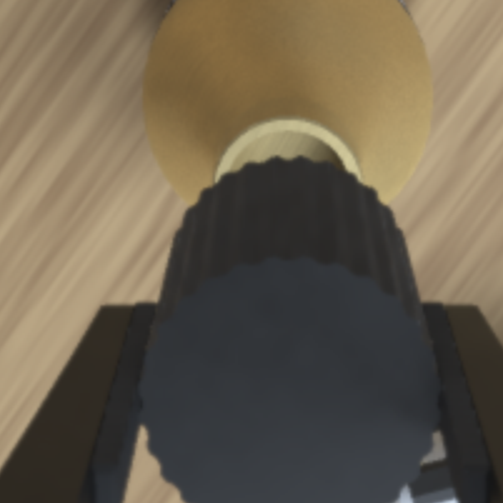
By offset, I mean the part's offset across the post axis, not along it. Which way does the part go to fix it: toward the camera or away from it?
Away from the camera, 1 mm.
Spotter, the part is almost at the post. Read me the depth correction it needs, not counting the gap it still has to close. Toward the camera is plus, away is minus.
-1 mm
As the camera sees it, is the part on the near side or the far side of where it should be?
the near side
